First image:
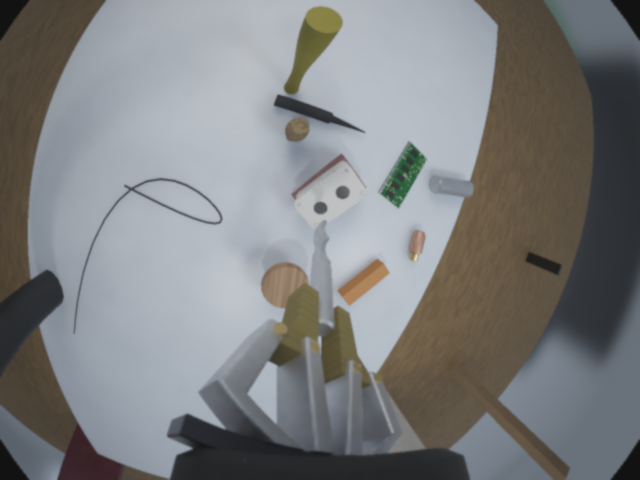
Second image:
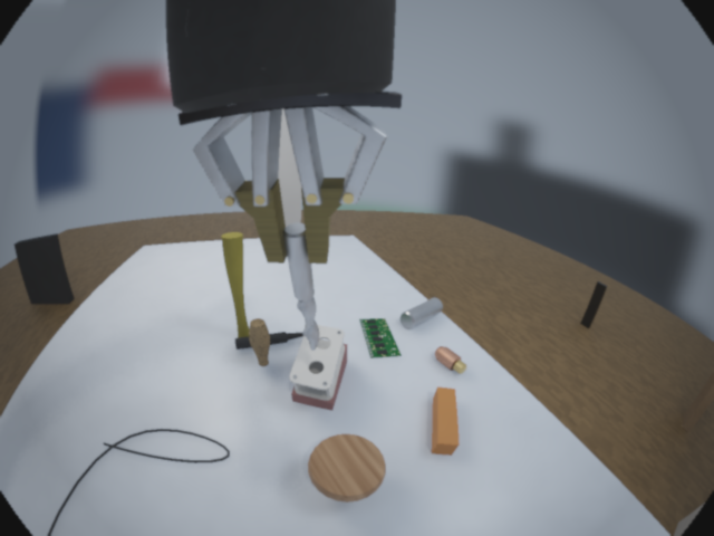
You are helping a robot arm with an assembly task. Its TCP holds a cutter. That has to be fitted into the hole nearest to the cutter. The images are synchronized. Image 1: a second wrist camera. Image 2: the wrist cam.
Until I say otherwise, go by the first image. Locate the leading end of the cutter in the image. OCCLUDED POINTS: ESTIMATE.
(321, 225)

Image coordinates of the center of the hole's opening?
(320, 208)

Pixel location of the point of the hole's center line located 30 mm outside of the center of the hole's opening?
(320, 219)

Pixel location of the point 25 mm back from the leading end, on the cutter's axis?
(321, 240)

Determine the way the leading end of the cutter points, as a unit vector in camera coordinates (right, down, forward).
[0.01, -0.49, 0.87]

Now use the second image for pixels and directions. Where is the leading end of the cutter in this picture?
(312, 343)

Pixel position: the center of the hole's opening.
(316, 367)

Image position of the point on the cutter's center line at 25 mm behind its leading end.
(309, 326)

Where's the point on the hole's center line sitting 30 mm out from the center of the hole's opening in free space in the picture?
(312, 350)

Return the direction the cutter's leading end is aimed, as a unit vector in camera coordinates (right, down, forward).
[-0.04, 0.73, 0.68]

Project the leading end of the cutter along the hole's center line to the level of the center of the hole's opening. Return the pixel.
(317, 367)

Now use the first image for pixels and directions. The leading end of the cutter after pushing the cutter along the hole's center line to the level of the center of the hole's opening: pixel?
(321, 209)

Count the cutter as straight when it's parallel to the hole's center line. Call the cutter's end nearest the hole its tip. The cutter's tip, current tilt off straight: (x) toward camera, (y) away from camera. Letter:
x

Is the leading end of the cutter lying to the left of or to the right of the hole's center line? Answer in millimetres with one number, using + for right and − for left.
1.1
